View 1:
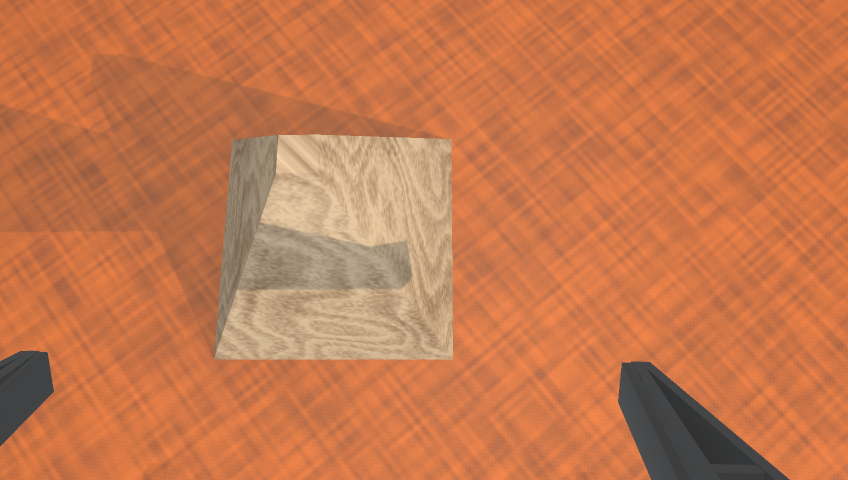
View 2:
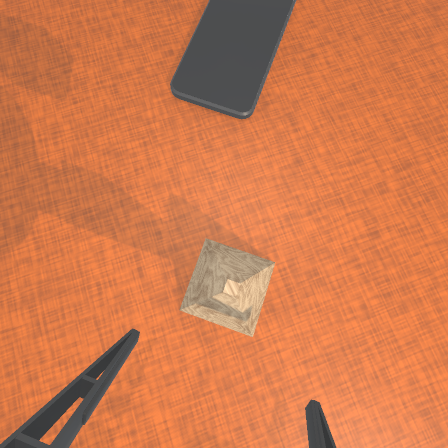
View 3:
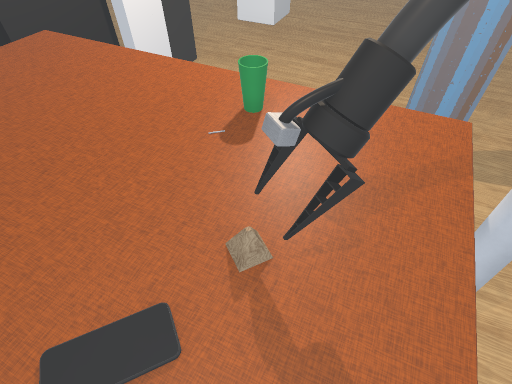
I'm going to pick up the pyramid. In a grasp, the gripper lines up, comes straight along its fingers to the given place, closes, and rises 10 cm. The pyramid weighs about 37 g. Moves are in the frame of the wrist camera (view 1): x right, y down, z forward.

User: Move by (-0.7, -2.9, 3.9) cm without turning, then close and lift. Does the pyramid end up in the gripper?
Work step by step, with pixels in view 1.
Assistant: Open fingertips: (108, 199) and (533, 205)
Their height above the table: 2.8 cm
Way in: clear.
The fingers overlap it by 1.9 cm from their tips.
Width at the pads: 3.1 cm
Once gripped, the pads press on it about 25° from head-on.
Weight: about 37 g
Center of mass: (328, 224)
The pads can hold that.
Answer: Yes

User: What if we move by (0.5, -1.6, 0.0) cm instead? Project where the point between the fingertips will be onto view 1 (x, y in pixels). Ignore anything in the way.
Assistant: (366, 270)

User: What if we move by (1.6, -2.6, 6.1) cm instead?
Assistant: (432, 219)

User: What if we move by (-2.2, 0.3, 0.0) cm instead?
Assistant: (191, 398)

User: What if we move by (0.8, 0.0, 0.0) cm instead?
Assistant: (387, 376)

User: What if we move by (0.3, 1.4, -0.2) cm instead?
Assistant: (352, 472)
